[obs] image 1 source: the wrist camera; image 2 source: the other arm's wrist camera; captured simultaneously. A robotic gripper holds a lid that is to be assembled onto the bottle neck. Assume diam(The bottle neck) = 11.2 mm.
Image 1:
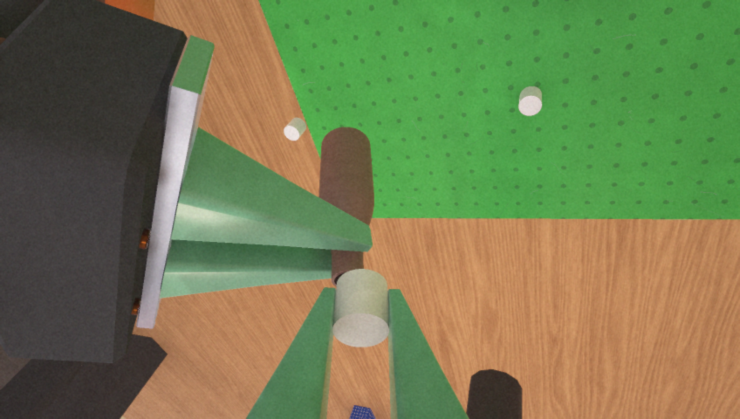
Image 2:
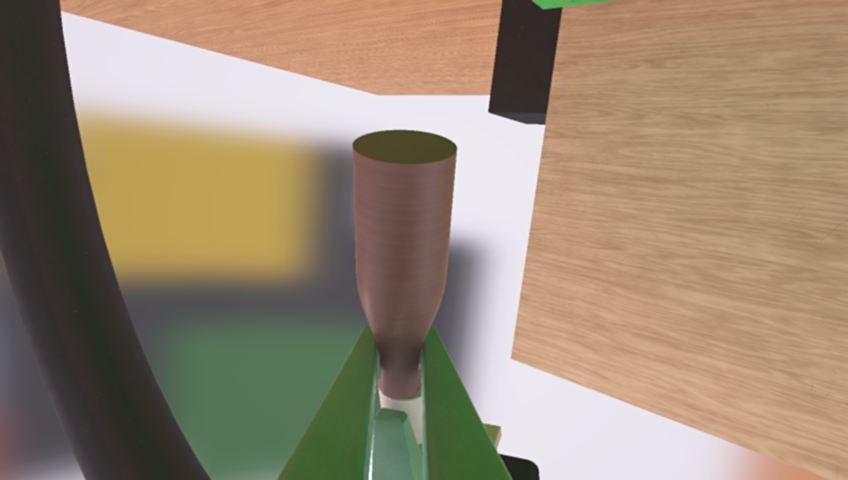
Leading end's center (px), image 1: [362, 285]
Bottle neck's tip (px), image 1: [347, 280]
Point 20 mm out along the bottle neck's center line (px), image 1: [348, 336]
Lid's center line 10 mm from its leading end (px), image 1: [361, 310]
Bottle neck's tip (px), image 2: [398, 384]
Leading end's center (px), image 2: [406, 380]
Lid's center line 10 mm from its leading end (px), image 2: [408, 405]
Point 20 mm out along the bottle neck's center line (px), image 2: [397, 430]
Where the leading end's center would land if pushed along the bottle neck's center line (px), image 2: [406, 374]
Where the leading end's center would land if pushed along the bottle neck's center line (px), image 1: [361, 279]

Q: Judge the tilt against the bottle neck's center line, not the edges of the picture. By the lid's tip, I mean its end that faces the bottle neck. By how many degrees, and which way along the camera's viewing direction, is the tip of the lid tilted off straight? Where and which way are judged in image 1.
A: 8° away from the camera

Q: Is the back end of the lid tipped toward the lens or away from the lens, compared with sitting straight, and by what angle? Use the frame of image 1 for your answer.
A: Toward the lens, 8°

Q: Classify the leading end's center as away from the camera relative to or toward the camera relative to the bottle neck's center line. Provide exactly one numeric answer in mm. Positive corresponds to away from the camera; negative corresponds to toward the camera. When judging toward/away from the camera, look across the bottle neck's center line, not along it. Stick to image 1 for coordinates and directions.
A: -0.3

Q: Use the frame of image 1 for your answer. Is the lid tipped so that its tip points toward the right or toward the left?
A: Its tip points toward the right.
